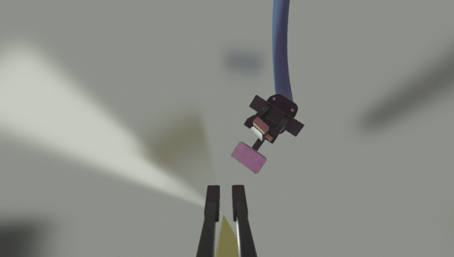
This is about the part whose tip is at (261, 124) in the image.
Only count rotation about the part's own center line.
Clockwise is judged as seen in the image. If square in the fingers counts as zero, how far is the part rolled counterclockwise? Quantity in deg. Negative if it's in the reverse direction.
-9
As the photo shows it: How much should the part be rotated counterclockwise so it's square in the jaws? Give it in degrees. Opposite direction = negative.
9
